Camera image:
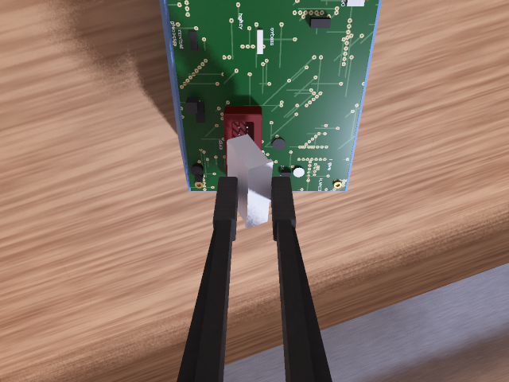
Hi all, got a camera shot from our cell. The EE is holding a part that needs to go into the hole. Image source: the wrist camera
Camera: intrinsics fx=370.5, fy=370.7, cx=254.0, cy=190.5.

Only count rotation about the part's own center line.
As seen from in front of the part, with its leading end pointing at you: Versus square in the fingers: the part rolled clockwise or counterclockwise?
counterclockwise
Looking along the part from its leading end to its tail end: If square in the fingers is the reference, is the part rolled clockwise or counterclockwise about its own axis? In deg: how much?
counterclockwise, 2 deg
